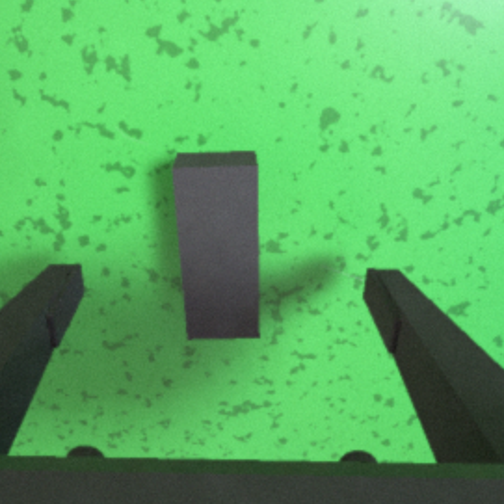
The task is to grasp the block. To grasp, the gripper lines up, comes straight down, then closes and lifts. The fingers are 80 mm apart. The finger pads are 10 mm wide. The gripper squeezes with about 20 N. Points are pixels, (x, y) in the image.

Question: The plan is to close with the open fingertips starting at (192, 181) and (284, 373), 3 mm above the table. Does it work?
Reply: No.
